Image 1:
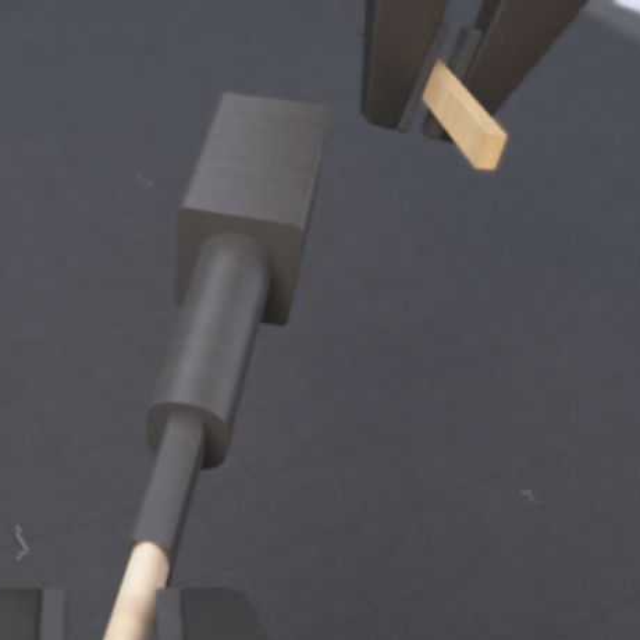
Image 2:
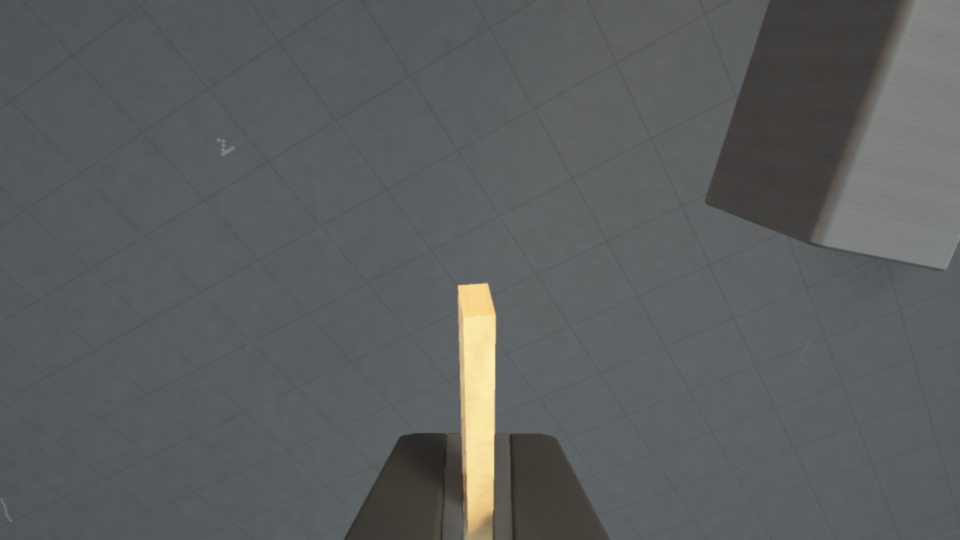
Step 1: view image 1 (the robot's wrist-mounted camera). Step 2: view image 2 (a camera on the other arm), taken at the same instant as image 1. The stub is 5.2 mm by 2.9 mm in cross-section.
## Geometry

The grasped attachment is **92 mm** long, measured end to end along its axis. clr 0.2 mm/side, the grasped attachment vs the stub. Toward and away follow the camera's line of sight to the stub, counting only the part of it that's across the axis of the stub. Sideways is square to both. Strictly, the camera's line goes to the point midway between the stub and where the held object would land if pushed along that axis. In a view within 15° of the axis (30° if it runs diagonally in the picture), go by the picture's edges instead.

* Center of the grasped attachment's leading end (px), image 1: (268, 151)
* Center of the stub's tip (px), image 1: (490, 151)
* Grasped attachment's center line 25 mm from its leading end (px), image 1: (233, 272)
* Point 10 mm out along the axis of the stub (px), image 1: (515, 182)
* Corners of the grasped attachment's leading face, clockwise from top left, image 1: (220, 90), (332, 105), (313, 207), (213, 192)
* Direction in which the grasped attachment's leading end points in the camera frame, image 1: [0.28, -0.75, 0.60]
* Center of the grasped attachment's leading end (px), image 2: (813, 234)
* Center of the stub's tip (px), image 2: (476, 299)
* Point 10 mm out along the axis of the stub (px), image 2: (475, 202)
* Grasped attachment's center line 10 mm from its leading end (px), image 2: (852, 131)
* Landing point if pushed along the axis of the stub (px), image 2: (803, 269)
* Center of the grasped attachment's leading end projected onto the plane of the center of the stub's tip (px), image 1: (265, 140)
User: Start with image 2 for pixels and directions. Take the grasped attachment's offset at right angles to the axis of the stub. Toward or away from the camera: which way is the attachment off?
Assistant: Away from the camera
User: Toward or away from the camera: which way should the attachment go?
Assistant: Toward the camera
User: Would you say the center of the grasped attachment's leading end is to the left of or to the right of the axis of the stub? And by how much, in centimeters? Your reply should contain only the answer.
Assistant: 2.96 cm right
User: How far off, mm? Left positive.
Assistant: -29.6 mm
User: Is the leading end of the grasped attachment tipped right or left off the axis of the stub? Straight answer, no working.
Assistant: Left
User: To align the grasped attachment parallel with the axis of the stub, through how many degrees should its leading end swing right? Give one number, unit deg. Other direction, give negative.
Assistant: 8
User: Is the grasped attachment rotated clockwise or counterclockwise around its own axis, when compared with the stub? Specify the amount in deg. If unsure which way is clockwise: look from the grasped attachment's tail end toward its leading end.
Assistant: 5 degrees counterclockwise
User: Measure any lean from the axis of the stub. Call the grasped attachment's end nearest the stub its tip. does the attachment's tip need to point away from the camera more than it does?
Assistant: yes
